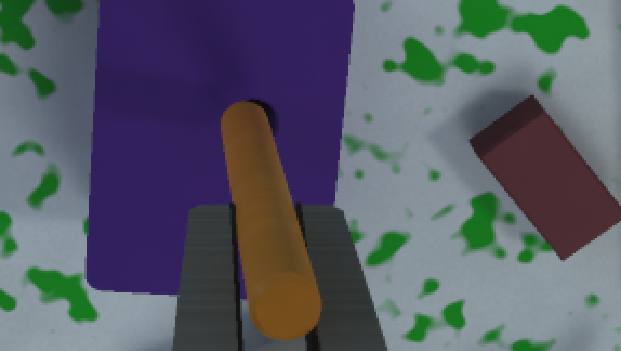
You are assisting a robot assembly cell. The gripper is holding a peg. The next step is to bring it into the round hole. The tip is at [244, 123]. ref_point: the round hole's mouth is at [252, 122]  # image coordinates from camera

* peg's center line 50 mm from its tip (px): [268, 231]
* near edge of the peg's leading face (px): [241, 104]
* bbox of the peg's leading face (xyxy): [225, 104, 263, 141]
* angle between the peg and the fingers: 21°
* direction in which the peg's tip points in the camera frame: [-0.01, -0.14, 0.99]
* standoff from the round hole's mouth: 0.53 cm
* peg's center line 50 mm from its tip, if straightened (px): [263, 271]
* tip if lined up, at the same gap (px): [254, 134]
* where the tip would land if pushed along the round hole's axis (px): [242, 111]
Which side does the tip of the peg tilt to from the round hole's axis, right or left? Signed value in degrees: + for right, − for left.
-1
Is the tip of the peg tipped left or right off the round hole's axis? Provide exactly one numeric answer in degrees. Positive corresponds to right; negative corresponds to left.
-1
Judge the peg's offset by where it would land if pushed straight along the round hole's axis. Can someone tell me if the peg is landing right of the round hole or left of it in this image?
It's landing left of it.
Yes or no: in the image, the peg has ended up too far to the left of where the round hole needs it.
Yes
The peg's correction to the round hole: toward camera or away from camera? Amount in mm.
Away from camera, 2.3 mm.
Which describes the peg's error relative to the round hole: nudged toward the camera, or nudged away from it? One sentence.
It's nudged toward the camera.
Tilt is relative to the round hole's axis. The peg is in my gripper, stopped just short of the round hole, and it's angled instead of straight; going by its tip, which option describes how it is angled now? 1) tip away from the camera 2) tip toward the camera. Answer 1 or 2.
1
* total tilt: 6°
